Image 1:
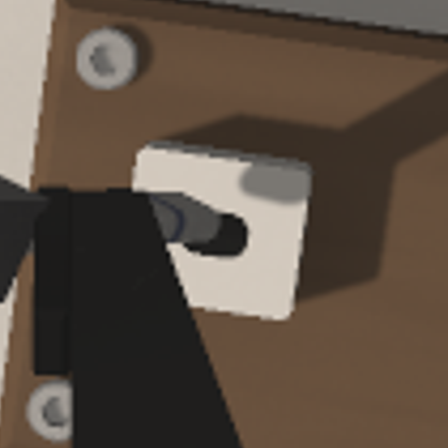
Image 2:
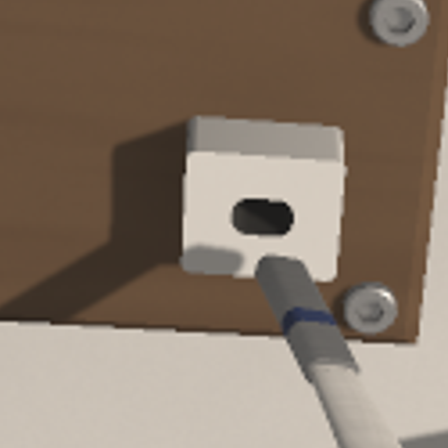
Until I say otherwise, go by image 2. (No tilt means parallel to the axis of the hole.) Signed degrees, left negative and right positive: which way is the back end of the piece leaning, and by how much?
+16°
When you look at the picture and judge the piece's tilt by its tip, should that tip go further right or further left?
The tip should go further right.
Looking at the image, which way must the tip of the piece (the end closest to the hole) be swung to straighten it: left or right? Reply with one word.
right
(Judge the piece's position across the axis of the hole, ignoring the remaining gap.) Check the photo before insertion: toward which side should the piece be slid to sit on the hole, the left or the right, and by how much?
The left, 1.5 mm
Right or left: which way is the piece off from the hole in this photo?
It's off to the right.
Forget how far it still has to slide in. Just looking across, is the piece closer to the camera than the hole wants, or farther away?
farther away
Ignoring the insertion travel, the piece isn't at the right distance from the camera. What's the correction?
Bring it closer to the camera.
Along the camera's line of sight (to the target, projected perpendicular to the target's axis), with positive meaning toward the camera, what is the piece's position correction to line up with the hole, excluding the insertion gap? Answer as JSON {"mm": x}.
{"mm": 2.1}
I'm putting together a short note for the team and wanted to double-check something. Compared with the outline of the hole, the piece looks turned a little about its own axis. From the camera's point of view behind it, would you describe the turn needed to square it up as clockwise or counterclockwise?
Counterclockwise
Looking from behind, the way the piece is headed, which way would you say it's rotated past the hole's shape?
Clockwise.
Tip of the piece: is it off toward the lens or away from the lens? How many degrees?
Toward the lens, 5°
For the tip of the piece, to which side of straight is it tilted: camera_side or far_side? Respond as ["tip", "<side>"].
["tip", "camera_side"]
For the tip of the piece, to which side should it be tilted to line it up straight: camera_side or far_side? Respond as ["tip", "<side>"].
["tip", "far_side"]
